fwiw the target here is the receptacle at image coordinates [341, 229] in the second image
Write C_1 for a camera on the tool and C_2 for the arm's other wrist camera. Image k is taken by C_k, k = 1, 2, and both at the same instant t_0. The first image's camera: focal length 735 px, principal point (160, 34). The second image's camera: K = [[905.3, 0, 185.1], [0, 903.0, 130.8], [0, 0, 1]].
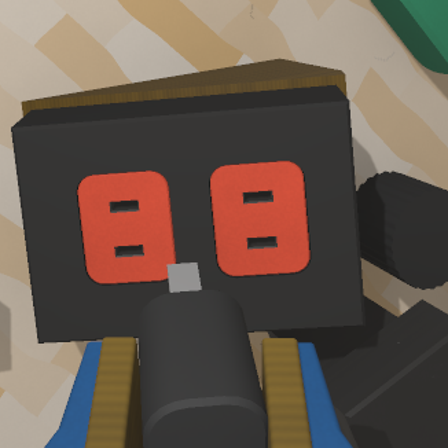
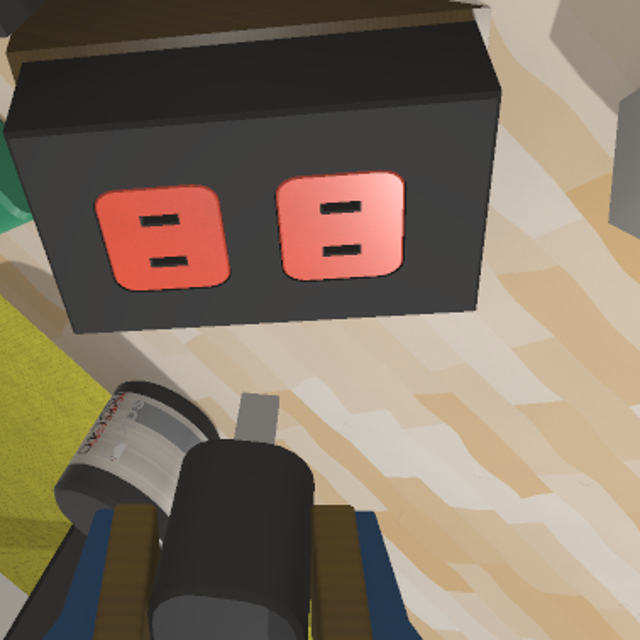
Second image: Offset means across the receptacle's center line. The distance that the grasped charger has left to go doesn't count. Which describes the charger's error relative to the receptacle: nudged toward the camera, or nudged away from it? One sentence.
It's nudged away from the camera.
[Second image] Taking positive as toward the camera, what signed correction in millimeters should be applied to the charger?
+1.8 mm
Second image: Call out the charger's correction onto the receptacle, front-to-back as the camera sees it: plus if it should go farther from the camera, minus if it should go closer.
-1.8 mm
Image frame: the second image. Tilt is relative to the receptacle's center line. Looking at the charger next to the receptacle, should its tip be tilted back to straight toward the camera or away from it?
Its tip should be tilted back toward the camera.
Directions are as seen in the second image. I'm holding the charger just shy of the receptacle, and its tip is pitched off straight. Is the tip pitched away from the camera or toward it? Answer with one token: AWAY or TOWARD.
AWAY
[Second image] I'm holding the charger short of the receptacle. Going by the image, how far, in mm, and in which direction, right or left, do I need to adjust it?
17.7 mm, right
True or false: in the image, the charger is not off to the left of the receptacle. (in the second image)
False
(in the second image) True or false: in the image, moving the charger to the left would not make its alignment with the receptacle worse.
False
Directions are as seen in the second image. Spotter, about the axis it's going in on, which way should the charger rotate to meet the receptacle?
Counterclockwise
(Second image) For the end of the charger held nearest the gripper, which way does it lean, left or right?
left
